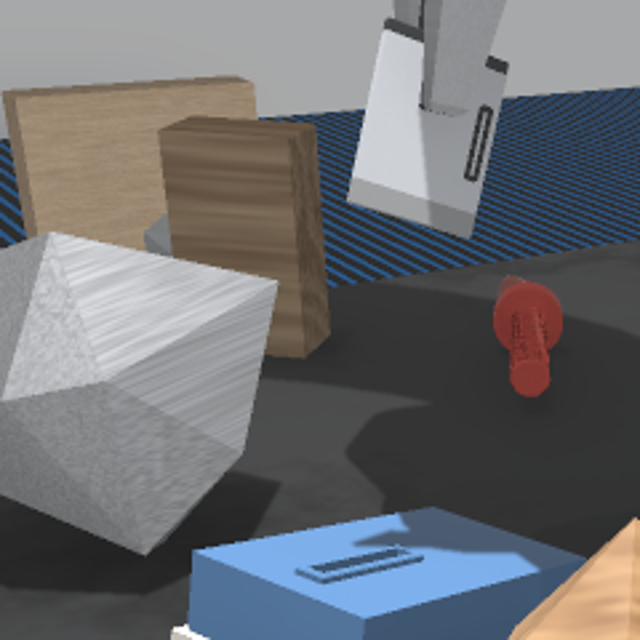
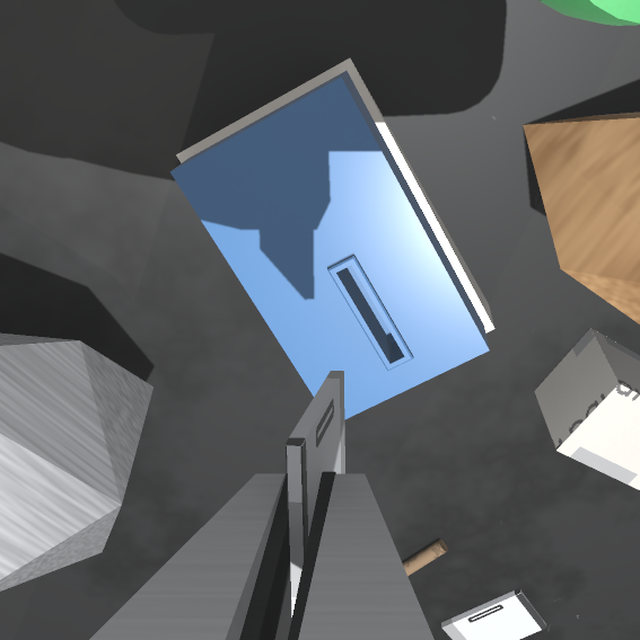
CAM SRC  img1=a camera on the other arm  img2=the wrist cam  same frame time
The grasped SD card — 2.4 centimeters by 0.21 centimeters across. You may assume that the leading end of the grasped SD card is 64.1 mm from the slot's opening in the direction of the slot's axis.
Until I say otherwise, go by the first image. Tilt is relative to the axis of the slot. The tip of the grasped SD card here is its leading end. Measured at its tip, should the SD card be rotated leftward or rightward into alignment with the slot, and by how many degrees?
Rightward, 6.1°
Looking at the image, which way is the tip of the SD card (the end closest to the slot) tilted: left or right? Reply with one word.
left
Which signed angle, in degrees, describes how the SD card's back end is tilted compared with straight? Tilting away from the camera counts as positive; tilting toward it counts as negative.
+7.5°
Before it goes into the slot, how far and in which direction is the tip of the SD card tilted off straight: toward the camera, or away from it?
7.5° toward the camera
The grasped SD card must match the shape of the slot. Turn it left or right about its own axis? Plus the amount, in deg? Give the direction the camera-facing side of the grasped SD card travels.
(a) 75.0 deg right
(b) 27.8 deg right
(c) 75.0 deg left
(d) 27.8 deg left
b
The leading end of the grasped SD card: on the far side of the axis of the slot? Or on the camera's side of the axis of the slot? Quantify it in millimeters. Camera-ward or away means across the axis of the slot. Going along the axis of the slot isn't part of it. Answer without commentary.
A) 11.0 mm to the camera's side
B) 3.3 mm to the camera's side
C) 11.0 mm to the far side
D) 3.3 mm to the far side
D
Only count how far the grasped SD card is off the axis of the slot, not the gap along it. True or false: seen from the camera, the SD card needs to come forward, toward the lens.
True
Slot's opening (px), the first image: (362, 559)
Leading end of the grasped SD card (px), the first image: (409, 220)
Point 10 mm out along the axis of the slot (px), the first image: (367, 510)
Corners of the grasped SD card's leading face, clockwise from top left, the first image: (346, 202), (350, 202), (470, 238), (465, 238)
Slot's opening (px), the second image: (371, 315)
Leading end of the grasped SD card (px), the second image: (338, 441)
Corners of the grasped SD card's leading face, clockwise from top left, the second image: (330, 370), (344, 370), (346, 511), (333, 510)
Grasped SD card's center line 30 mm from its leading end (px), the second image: (299, 528)
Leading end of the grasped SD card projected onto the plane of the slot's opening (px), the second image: (360, 303)
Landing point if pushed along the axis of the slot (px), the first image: (372, 556)
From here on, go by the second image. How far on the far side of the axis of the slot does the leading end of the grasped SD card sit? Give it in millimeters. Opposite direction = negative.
-2.6
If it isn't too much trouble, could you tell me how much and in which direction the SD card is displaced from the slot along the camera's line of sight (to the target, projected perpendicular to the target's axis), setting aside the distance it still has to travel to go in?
2.6 mm toward the camera
